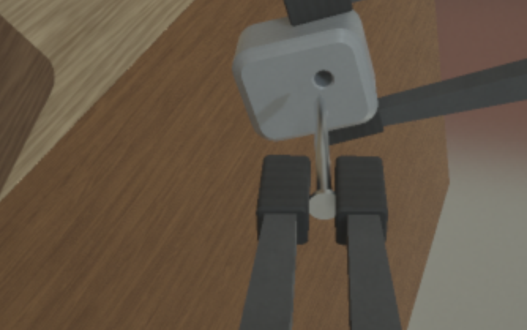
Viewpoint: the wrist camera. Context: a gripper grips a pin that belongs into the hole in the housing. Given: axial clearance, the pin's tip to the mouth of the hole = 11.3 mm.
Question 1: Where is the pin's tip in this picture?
(319, 94)
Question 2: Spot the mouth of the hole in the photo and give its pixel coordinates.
(323, 79)
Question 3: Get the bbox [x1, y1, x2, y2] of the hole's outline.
[314, 71, 332, 87]
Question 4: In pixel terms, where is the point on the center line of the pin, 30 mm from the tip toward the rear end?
(323, 180)
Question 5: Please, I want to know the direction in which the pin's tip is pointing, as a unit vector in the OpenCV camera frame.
[-0.03, -0.54, 0.84]
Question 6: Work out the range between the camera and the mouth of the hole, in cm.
16.4 cm
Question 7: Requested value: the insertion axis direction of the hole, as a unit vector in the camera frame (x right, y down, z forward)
[0.00, -0.52, 0.86]
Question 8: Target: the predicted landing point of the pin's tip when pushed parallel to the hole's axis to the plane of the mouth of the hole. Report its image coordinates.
(320, 69)
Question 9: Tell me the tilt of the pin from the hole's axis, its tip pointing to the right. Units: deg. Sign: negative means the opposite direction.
-2
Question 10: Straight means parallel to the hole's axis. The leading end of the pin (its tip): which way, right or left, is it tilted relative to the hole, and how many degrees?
Left, 2°
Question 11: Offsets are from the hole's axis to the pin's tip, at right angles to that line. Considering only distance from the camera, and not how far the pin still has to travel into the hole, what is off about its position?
It is too close to the camera
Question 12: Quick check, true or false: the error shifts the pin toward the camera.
True
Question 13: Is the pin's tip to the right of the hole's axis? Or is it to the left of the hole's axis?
left
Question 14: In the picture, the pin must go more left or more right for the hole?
More right
